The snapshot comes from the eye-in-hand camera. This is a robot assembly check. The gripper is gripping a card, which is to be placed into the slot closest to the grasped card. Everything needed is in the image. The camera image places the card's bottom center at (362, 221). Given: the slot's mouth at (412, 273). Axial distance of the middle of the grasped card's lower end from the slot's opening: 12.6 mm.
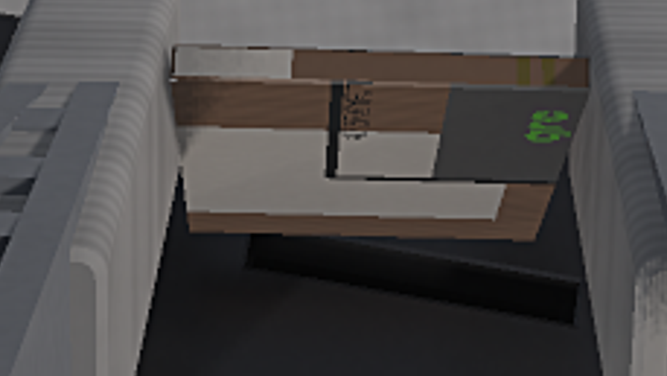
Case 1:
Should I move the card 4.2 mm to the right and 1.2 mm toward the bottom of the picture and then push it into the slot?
Not yet. Swing the card's top 4 deg toward the bottom of the picture, pivoting on its bottom. Twist it 9 deg clockwise, as seen from its top. Then make that move, and guide it straight in.
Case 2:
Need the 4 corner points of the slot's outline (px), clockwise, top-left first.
(252, 224), (579, 281), (574, 323), (244, 265)
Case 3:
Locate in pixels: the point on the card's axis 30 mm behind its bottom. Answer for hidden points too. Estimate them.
(380, 78)
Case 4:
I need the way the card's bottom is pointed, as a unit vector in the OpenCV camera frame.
[-0.07, 0.48, 0.87]
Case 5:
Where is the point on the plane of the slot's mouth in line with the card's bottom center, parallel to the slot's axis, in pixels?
(357, 256)
